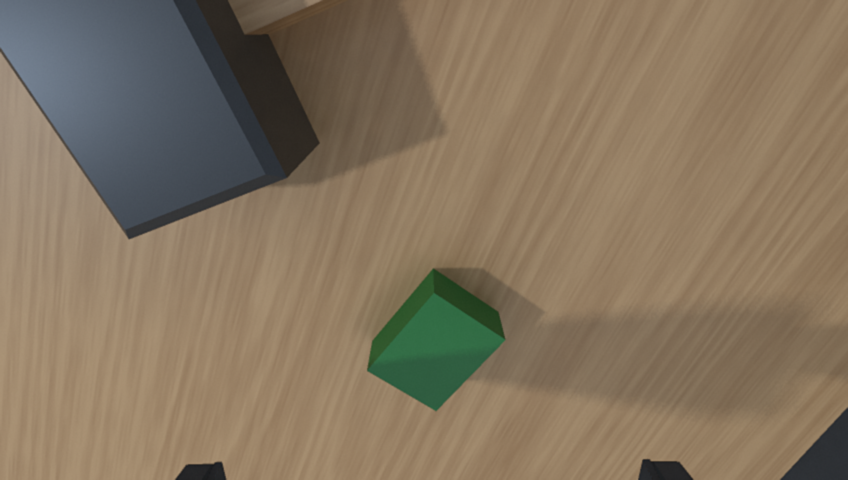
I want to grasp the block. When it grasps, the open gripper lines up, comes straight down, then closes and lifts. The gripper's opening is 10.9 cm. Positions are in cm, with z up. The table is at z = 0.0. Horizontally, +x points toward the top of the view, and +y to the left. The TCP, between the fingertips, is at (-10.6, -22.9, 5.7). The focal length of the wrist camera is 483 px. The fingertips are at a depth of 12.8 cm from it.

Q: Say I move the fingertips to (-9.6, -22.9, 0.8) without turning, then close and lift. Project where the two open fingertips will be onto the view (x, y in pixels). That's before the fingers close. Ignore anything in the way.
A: (272, 337) and (585, 334)

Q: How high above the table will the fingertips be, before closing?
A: 0.8 cm

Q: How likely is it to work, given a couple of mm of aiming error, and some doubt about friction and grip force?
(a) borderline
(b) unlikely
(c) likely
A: c
